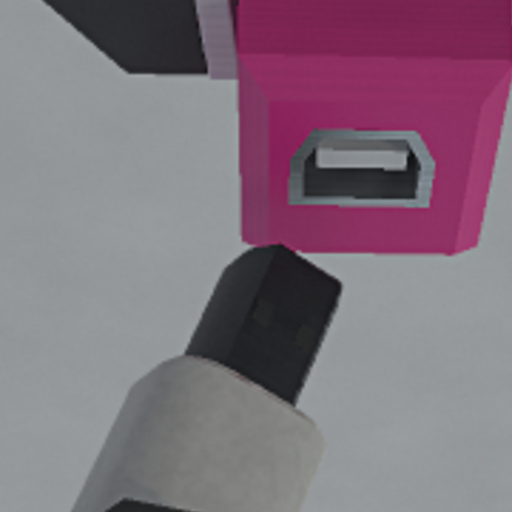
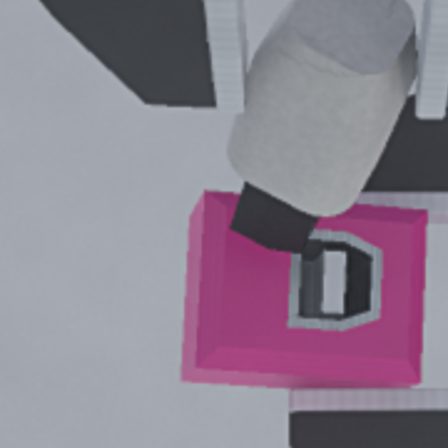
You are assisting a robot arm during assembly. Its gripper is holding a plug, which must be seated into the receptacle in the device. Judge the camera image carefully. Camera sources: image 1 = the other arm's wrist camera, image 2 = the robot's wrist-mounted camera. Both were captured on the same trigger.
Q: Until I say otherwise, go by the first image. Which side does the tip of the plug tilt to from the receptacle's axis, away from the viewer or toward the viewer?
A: Away
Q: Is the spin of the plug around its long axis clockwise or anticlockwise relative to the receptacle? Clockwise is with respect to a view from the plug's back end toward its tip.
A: Clockwise
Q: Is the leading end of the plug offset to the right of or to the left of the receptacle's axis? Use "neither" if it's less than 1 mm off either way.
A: Left
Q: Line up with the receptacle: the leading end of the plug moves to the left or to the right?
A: Right
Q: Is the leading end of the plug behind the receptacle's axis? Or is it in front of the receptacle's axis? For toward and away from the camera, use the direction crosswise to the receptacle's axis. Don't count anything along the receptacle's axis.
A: Behind
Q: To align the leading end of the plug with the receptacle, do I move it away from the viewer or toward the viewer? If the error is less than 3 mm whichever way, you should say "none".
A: Toward
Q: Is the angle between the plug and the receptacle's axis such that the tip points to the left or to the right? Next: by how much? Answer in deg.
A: 20 degrees right
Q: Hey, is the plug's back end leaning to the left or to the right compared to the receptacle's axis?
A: Left
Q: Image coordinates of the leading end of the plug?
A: (290,277)
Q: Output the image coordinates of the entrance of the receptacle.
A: (362,168)
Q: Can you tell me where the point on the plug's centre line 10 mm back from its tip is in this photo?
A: (240,389)
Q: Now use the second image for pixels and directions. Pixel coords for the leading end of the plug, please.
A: (278,218)
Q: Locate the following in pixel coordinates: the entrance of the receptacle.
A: (335,280)
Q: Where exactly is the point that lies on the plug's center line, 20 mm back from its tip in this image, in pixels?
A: (323,98)
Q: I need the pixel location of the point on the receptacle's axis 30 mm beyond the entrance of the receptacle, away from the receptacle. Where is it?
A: (409,222)
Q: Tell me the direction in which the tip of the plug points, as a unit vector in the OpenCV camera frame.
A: [-0.22, 0.43, 0.88]
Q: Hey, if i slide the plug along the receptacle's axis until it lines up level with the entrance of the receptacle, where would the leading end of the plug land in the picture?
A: (270,227)
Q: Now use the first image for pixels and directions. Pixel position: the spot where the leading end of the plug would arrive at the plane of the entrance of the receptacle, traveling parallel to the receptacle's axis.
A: (291,220)
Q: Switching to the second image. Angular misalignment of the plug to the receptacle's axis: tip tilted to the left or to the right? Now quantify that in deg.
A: 2 degrees left
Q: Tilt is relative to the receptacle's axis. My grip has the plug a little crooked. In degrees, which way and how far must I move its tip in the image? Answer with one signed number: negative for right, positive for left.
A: -2°
